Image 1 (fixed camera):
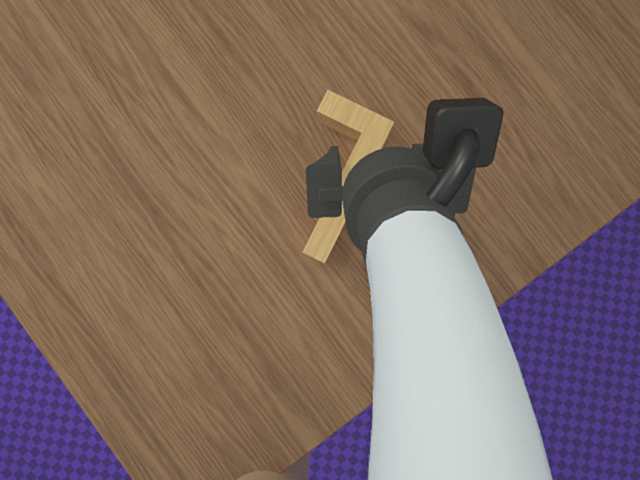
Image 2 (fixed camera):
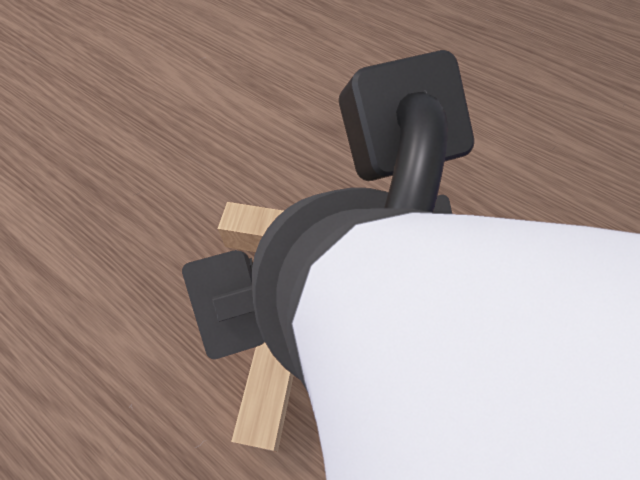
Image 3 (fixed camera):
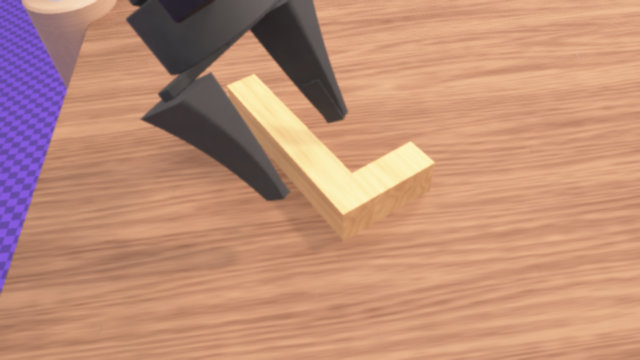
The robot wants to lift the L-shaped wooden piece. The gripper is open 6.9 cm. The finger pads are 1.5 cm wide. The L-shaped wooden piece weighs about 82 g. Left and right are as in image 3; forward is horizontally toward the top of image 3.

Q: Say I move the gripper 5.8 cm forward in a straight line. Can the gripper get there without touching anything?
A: Yes.
